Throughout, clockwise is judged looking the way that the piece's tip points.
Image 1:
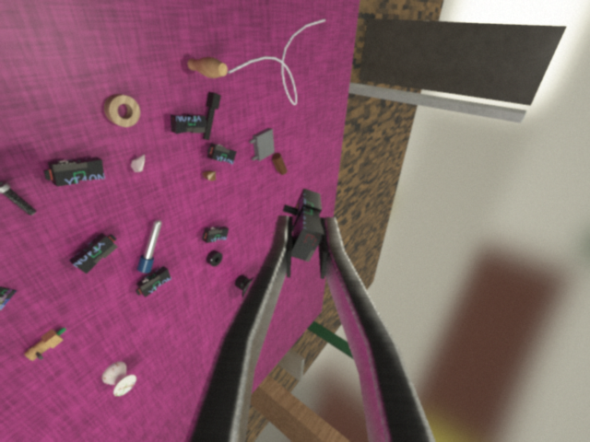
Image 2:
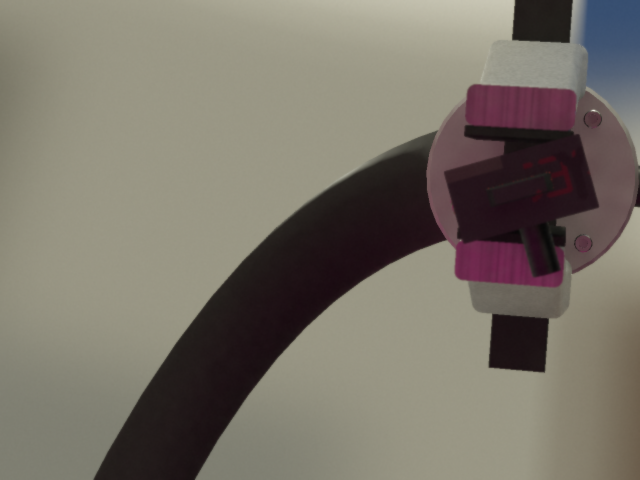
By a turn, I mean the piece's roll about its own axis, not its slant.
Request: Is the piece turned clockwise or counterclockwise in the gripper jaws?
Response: clockwise
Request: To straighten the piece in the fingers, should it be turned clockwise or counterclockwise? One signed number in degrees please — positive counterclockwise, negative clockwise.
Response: 19
